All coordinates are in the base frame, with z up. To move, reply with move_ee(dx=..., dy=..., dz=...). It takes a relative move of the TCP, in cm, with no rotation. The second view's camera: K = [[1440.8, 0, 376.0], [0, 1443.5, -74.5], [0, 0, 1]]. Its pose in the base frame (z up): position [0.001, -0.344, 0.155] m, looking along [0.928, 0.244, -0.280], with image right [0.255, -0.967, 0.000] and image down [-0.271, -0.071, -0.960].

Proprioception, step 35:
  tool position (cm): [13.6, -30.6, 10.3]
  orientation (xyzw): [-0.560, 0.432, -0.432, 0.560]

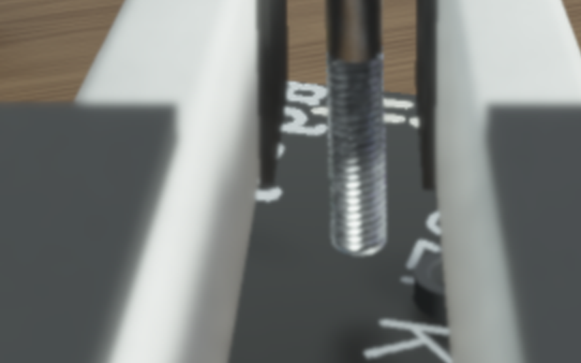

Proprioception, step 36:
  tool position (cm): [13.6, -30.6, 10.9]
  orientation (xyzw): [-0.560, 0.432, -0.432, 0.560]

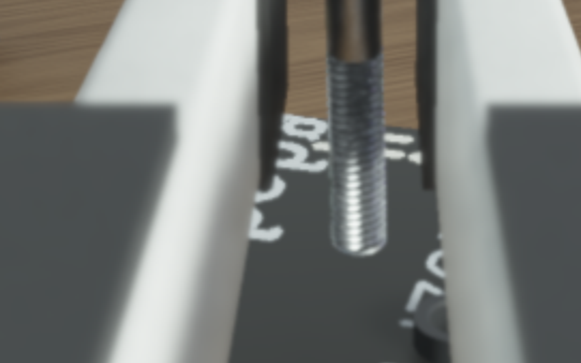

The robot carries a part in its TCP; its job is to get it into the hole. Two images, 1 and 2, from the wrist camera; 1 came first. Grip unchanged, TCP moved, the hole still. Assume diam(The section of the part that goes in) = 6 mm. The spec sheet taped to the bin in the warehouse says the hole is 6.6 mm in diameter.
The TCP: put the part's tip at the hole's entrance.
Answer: move_ee(dx=0.1, dy=-1.1, dz=-0.8)

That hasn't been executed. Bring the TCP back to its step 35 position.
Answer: move_ee(dx=0.0, dy=0.0, dz=-0.6)

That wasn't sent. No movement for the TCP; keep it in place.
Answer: move_ee(dx=0.0, dy=0.0, dz=0.0)
